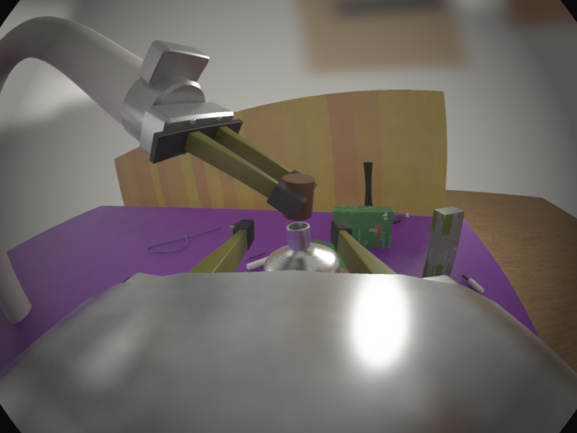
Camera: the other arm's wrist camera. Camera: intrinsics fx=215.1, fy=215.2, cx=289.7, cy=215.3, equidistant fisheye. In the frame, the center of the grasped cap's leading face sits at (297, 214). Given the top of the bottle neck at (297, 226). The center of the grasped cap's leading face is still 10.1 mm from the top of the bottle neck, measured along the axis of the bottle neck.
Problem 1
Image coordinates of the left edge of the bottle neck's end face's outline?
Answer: (286, 227)

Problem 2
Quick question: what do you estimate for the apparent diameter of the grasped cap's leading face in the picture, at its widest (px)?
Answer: 30

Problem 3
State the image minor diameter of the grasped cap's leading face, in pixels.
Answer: 14

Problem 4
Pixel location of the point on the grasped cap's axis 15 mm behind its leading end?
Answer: (297, 195)

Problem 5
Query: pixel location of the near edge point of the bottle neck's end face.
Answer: (298, 230)

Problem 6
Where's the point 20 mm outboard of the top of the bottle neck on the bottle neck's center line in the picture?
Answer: (295, 201)

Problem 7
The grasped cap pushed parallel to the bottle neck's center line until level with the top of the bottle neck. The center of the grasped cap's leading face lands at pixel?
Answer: (298, 226)

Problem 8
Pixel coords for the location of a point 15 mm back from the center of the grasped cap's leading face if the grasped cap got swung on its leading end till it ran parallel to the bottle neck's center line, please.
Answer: (295, 194)

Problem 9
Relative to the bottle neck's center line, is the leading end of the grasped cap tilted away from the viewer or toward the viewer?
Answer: Away

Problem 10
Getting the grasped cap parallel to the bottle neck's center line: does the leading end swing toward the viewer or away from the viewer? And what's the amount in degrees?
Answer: 8 degrees toward

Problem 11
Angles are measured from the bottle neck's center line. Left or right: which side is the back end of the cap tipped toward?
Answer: Right

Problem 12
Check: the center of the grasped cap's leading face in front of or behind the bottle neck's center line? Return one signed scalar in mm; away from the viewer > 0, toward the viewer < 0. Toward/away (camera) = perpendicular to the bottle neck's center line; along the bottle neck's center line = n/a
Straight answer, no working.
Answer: 0

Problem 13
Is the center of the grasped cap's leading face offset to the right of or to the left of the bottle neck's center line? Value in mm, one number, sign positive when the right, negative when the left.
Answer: 0
